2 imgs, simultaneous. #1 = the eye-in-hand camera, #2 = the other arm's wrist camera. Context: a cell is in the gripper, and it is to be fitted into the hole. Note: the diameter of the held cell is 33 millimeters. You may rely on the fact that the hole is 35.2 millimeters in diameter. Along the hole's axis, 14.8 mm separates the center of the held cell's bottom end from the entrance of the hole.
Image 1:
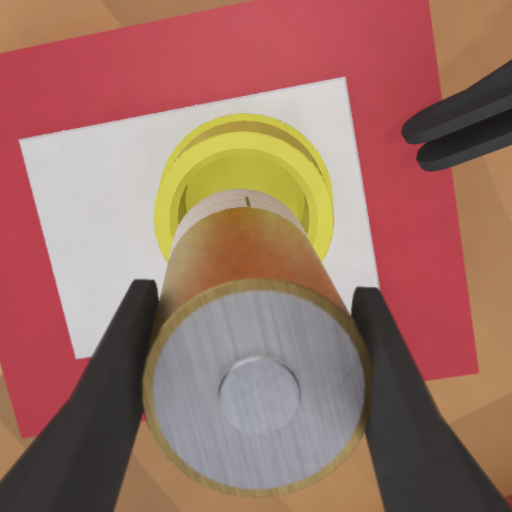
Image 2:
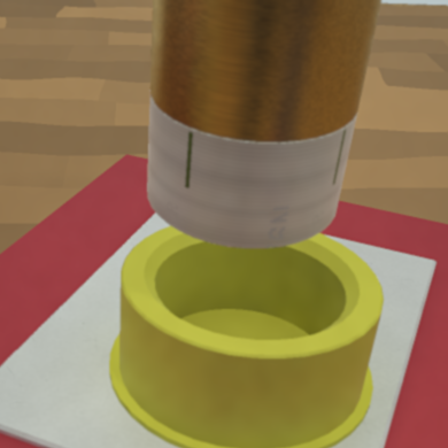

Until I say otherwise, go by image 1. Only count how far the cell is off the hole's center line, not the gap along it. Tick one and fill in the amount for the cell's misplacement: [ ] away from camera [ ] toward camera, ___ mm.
Away from camera, 4.0 mm

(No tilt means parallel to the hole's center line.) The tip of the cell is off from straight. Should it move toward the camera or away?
toward

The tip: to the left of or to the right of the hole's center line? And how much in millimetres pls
left, 0.1 mm

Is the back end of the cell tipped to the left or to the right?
right

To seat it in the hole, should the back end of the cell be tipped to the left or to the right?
left
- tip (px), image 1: (239, 255)
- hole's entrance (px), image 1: (243, 221)
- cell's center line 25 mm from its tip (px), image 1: (245, 294)
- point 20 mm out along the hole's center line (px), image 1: (240, 247)
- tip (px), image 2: (241, 195)
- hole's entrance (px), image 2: (250, 276)
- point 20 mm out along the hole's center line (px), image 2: (263, 175)
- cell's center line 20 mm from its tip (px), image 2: (254, 86)
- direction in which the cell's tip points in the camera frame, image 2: [-0.03, 0.77, 0.63]
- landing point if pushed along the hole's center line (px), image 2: (233, 268)
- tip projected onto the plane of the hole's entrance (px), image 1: (241, 235)

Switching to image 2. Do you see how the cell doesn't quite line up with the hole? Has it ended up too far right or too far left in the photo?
It's ended up too far left.

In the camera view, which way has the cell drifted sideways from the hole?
To the left

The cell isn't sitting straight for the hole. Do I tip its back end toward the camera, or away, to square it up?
Away

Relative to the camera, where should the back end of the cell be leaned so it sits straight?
Away from the camera
